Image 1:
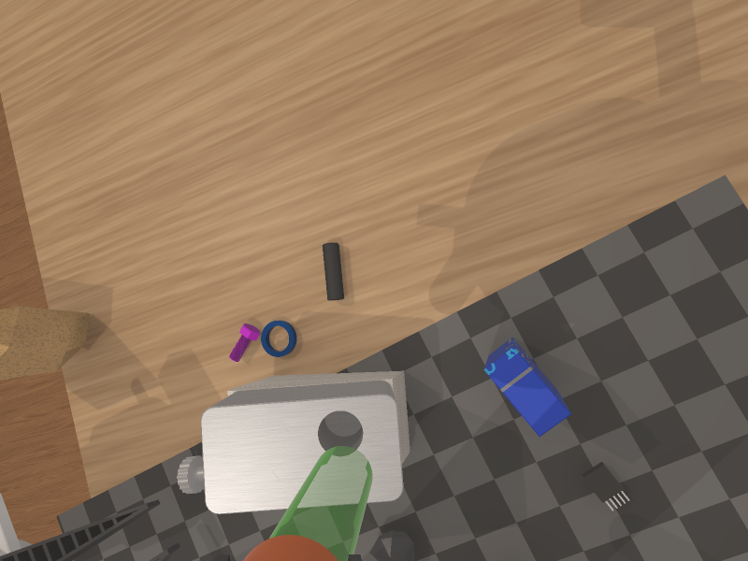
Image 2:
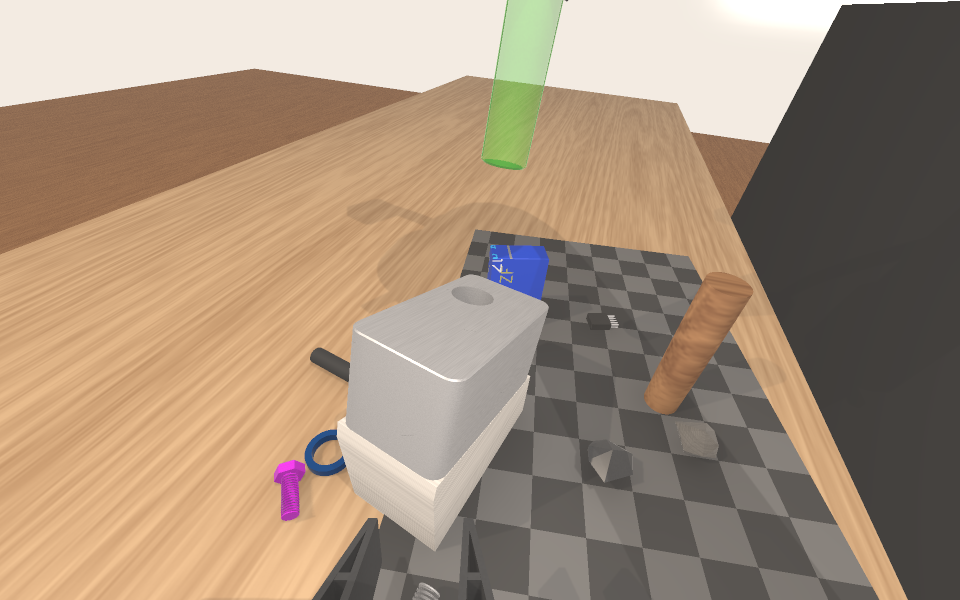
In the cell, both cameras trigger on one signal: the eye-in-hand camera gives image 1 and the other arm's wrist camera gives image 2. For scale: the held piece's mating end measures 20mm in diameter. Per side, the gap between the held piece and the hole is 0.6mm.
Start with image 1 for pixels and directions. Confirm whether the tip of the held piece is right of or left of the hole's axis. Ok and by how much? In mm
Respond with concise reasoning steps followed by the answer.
Tip at (343, 474), hole at (340, 433)
Gap along the axis ≈ 61.9 mm
Pushed straight in, it lands at (350, 429)
Its miss has a component of 10.1 px right
Scale that way ≈ 2.13 px/mm
Offset = 10.1 / 2.13 = 4.7 mm
So: right, 4.7 mm
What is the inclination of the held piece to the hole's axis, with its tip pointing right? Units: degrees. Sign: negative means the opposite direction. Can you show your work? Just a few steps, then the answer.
Tip at (343, 474)
50 mm back along its center line: (310, 551)
If it were straight, that would be at (332, 546)
The difference has a component of 22.3 px left
At about 4.23 px/mm, that's 22.3 / 4.23 = 5.3 mm
Its tail end leans asin(5.3 / 50) = 6° that way, so its tip points right
So: 6
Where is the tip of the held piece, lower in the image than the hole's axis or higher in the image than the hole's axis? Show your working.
Tip at (343, 474), hole at (340, 433)
Gap along the axis ≈ 61.9 mm
Pushed straight in, it lands at (350, 429)
Its miss has a component of 3.7 px up in the image
Scale that way ≈ 2.16 px/mm
Offset = 3.7 / 2.16 = 1.7 mm
So: higher
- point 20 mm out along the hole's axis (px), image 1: (337, 445)
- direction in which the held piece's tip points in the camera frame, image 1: [0.11, 0.02, 0.99]
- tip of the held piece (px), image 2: (503, 164)
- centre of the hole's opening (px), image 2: (472, 295)
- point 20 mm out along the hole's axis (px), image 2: (481, 257)
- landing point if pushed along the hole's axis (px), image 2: (475, 292)
